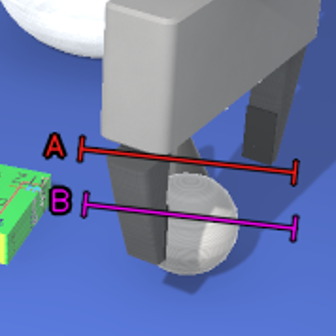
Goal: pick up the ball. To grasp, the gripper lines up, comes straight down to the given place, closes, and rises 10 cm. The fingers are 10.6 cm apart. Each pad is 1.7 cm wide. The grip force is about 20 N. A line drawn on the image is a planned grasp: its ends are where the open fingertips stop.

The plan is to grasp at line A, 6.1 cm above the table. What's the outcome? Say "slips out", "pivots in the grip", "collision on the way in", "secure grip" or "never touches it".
never touches it
